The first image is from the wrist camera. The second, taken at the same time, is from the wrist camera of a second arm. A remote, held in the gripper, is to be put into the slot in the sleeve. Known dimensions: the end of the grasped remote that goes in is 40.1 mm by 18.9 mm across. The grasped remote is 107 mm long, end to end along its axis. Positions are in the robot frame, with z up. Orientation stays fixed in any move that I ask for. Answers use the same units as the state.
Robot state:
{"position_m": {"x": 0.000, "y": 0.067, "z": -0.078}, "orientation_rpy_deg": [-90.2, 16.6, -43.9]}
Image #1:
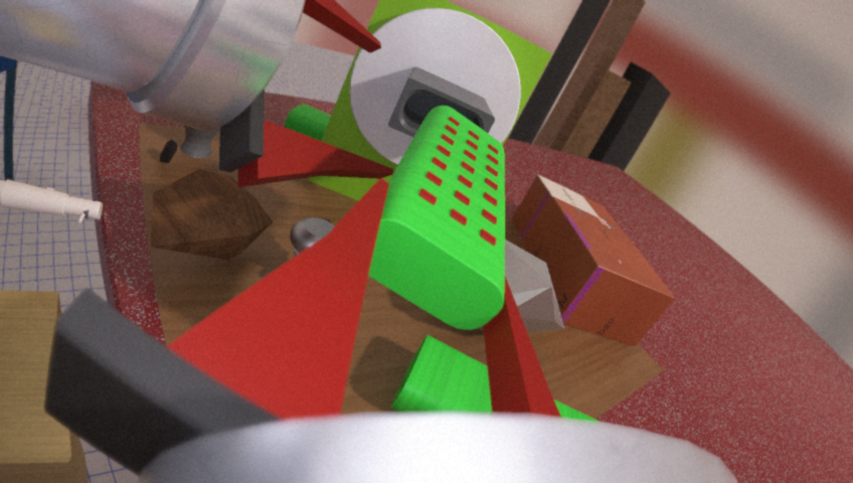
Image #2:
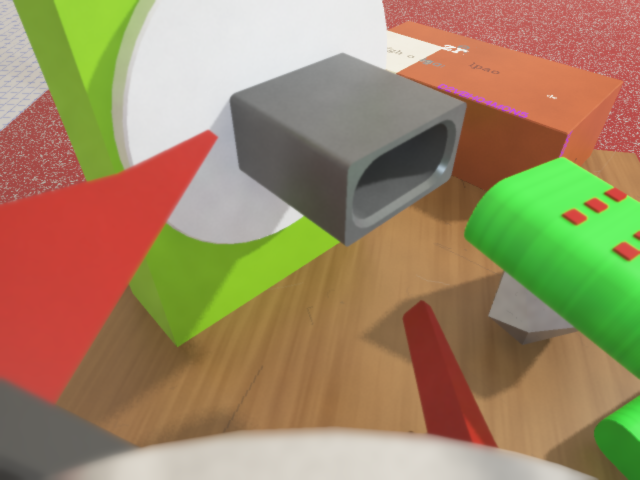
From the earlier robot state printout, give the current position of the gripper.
{"x": 0.000, "y": 0.067, "z": -0.078}

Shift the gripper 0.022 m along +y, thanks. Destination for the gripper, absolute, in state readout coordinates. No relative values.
{"x": 0.000, "y": 0.089, "z": -0.078}
